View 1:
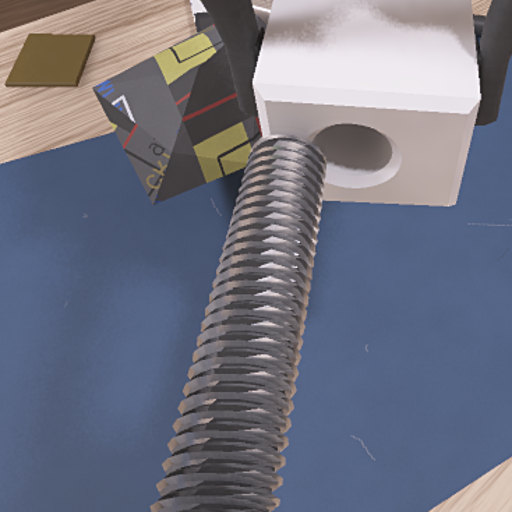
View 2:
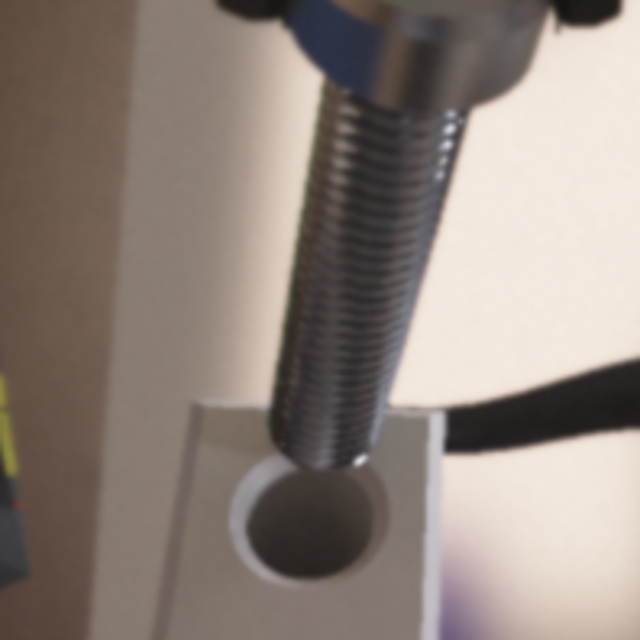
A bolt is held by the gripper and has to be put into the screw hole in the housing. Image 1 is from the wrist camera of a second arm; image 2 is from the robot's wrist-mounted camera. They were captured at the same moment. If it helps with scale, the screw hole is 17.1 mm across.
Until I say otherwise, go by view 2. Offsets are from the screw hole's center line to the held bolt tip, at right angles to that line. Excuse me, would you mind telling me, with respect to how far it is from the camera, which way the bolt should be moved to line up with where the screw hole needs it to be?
Nearer the camera
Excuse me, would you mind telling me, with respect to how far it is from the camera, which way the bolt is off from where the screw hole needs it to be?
Too far from the camera
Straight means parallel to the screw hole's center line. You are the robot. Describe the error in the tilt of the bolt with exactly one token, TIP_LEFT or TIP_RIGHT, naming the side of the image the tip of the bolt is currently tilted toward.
TIP_LEFT
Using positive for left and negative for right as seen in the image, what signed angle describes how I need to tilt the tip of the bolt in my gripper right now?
-5°
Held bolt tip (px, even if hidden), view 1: [289, 159]
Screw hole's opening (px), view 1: [351, 158]
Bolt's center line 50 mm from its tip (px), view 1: [239, 399]
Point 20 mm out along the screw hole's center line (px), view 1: [344, 238]
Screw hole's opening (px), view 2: [310, 514]
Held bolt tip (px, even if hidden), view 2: [324, 425]
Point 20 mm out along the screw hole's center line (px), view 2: [313, 438]
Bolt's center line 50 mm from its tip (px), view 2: [375, 197]
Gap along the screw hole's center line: 1.8 mm
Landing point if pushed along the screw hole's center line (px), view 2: [323, 432]
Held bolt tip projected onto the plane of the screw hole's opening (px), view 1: [290, 152]
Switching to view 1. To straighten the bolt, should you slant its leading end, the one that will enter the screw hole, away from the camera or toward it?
toward
